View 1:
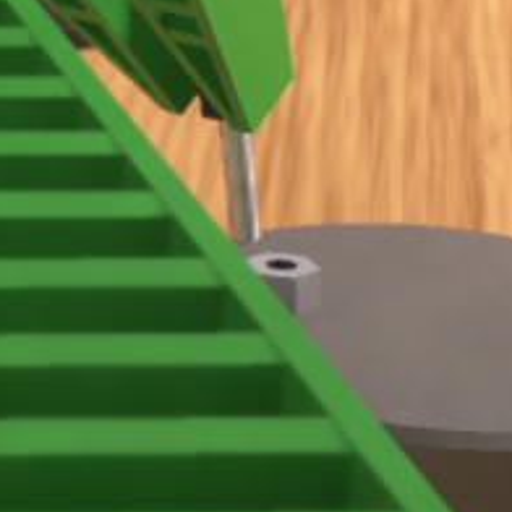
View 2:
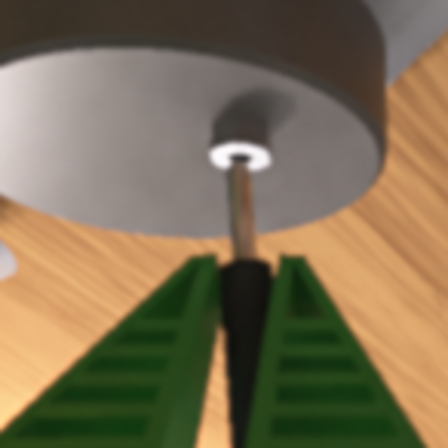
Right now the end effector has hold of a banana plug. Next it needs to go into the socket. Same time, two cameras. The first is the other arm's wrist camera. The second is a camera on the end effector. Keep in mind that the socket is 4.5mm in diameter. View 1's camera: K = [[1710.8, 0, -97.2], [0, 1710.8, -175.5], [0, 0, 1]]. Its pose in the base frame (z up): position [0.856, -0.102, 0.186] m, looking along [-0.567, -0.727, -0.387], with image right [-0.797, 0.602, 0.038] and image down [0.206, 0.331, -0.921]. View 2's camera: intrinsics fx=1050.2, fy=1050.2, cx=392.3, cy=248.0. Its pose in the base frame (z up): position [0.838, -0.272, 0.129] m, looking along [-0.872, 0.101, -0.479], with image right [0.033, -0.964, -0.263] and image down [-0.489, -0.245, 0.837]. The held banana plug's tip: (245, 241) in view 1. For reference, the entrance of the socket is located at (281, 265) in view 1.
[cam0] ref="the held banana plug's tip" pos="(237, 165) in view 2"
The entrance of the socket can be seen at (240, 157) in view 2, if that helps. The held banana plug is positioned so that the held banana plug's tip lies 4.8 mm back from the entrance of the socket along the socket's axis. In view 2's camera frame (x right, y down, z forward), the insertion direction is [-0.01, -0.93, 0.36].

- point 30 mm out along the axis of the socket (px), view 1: (282, 57)
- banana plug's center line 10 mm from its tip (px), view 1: (238, 170)
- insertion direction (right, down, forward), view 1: [0.02, 1.00, 0.09]
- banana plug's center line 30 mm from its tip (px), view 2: (251, 341)
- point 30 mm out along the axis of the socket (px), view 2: (232, 327)
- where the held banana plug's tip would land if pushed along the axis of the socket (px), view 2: (238, 138)
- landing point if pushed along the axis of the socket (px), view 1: (245, 275)
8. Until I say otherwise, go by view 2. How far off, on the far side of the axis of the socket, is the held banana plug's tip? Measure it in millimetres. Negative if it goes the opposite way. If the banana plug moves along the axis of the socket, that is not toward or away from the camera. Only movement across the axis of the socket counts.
-7
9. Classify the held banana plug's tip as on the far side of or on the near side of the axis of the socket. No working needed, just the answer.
near side
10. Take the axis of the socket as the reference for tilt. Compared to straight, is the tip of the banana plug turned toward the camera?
No
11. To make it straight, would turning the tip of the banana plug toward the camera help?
Yes
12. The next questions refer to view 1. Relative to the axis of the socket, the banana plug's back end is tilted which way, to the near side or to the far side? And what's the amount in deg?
far side, 3.3°
